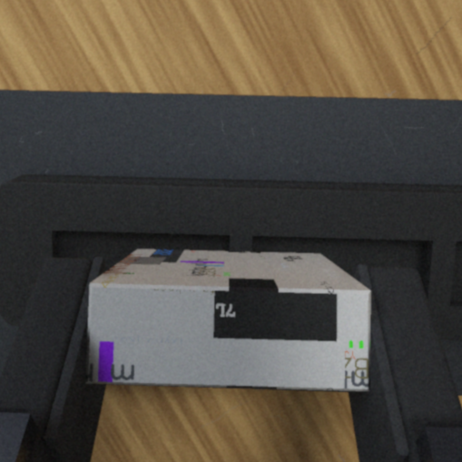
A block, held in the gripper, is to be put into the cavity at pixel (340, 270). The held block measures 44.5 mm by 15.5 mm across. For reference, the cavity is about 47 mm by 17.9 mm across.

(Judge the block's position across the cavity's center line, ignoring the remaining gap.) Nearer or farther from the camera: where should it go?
farther
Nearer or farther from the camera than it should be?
nearer
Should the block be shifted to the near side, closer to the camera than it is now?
No
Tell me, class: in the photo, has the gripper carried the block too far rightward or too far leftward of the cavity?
It has carried it too far leftward.
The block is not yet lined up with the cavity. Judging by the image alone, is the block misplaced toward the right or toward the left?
Toward the left
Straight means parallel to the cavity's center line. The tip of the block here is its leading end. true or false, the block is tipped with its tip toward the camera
false
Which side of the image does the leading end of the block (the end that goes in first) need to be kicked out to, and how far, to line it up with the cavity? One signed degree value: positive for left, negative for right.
-4°
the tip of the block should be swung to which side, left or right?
right
